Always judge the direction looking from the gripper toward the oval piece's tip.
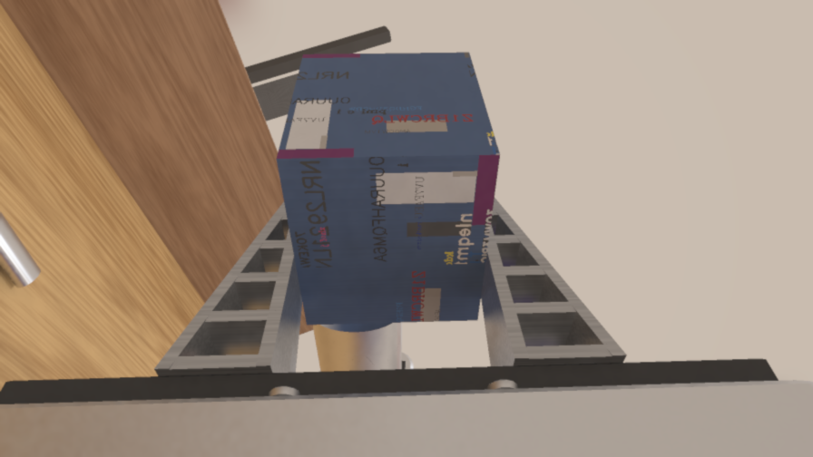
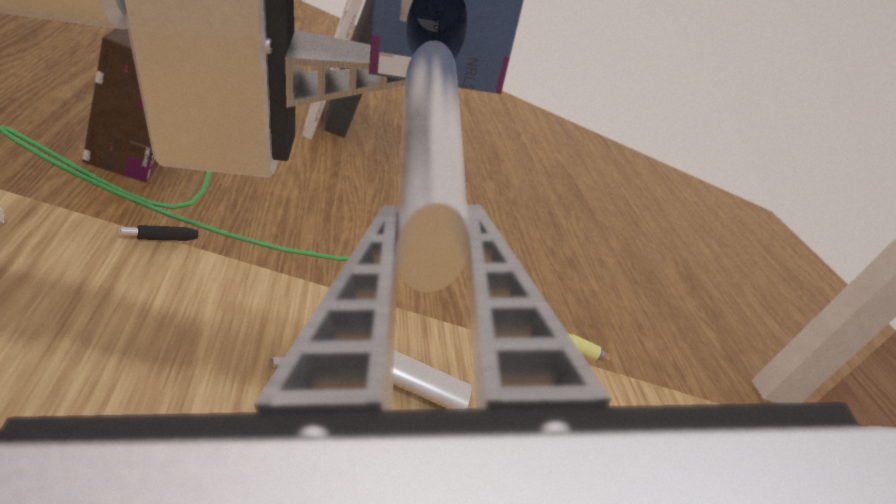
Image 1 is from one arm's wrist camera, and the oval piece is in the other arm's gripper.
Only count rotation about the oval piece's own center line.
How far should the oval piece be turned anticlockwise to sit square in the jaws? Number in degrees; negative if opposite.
7
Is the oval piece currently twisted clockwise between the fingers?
yes
